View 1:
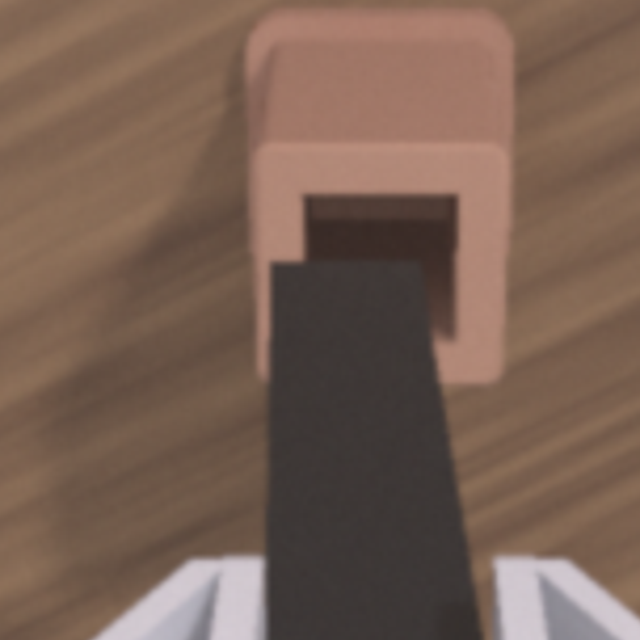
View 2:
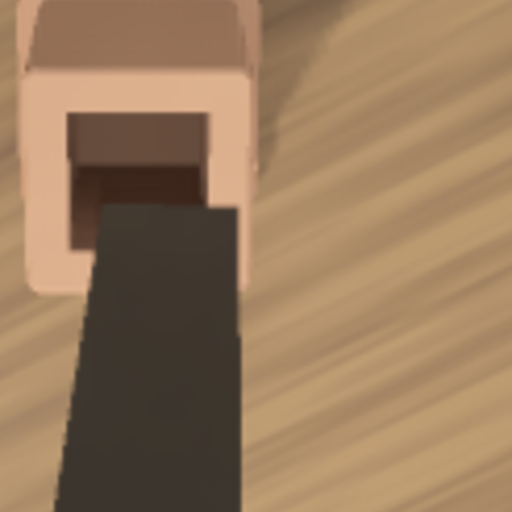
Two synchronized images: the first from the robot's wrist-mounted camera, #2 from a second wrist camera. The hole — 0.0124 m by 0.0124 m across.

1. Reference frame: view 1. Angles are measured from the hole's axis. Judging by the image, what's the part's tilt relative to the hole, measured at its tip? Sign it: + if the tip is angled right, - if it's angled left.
-2°

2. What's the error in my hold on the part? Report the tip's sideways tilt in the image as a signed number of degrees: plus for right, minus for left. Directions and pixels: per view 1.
-2°

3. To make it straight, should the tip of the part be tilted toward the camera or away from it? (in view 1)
The tip should be tilted 2° toward the camera.

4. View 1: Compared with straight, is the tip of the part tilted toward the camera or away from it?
The tip is tilted 2° away from the camera.

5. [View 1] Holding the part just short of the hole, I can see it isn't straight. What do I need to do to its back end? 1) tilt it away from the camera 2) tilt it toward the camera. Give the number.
1

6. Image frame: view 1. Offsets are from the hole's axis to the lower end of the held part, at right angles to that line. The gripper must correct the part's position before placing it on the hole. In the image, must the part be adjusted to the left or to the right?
To the right

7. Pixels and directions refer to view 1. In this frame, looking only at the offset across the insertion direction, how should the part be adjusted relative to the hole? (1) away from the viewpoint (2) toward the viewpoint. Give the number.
1

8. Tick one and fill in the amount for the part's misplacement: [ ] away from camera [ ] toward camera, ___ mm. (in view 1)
Toward camera, 2.0 mm

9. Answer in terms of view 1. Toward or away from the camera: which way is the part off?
Toward the camera
